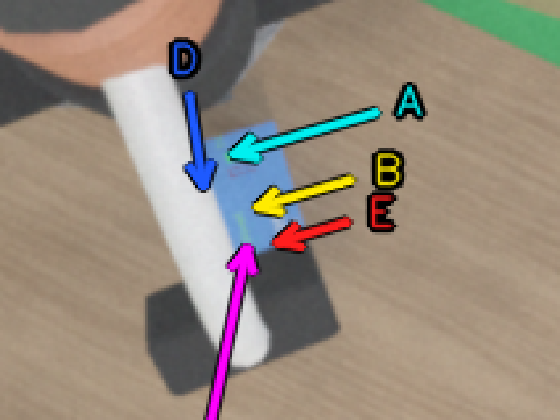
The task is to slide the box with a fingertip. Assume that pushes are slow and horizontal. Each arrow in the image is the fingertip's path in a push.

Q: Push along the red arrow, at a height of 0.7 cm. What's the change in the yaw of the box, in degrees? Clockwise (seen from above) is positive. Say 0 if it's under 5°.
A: 30
